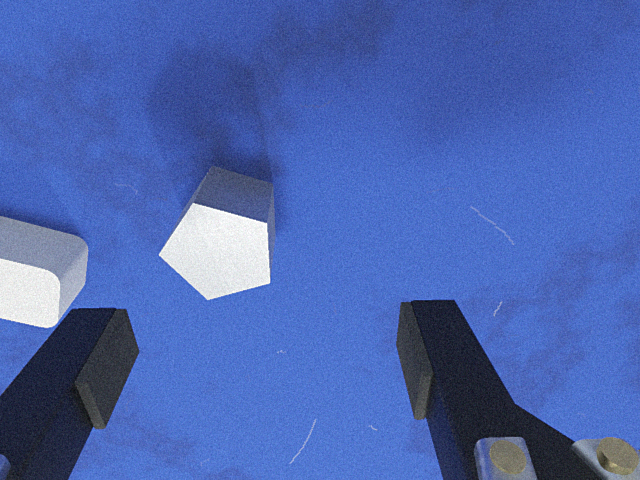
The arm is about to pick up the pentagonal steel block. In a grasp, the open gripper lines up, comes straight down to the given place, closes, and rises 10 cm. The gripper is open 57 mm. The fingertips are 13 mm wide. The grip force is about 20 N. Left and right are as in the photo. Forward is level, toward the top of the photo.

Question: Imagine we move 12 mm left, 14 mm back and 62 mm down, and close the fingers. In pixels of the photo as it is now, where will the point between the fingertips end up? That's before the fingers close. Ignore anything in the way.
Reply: [249, 237]

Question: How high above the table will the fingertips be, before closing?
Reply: 10 mm

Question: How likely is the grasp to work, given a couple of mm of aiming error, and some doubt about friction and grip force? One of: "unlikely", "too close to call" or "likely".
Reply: likely

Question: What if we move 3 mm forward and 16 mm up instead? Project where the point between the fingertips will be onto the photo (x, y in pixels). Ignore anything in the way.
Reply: [258, 377]

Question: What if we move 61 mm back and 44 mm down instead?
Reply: [285, 368]

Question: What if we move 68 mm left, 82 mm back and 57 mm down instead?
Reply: [128, 381]

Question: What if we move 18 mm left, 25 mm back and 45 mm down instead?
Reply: [229, 292]
